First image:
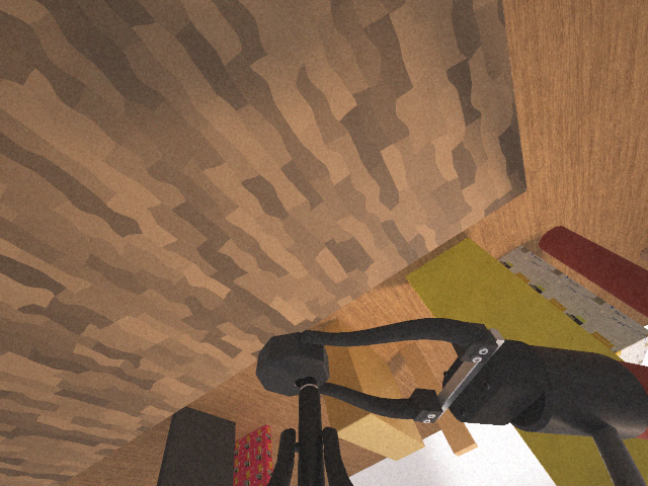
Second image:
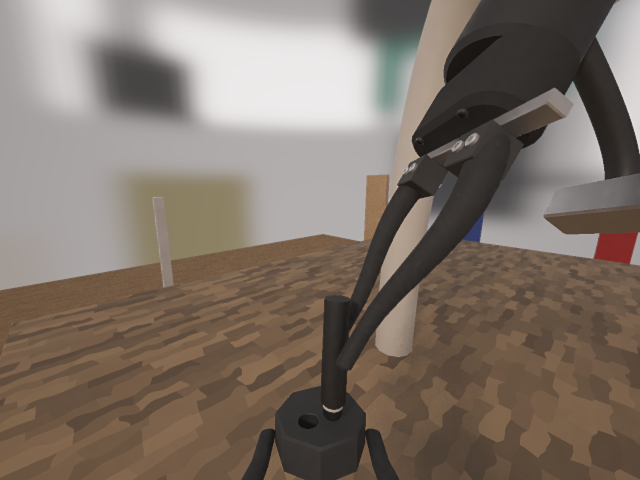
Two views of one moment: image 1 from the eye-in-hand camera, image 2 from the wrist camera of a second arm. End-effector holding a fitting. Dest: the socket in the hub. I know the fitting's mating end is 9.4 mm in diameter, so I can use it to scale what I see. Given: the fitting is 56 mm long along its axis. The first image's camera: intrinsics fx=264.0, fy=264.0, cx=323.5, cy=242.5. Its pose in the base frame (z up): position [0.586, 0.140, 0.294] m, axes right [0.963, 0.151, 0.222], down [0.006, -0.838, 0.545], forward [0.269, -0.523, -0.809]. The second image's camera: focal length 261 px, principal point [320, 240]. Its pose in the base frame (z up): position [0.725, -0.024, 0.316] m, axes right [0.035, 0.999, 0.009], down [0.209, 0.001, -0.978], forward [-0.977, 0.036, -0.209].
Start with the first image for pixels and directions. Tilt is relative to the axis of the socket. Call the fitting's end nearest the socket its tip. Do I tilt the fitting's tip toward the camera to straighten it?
Yes.
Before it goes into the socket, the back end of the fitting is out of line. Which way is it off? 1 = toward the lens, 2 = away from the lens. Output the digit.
1
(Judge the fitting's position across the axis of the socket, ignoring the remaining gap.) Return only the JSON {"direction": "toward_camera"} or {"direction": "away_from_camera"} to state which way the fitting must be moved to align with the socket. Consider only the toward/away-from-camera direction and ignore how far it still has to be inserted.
{"direction": "away_from_camera"}
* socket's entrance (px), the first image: [302, 383]
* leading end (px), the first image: [309, 380]
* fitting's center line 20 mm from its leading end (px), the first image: [309, 416]
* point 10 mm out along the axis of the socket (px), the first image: [301, 399]
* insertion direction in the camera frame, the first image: [-0.05, -0.54, 0.84]
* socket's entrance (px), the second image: [308, 420]
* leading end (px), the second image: [332, 415]
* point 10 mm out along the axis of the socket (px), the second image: [308, 400]
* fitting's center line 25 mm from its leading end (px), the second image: [334, 364]
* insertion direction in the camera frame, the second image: [0.00, 1.00, 0.03]
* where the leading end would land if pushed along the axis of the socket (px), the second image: [332, 424]
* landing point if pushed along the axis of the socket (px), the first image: [309, 373]
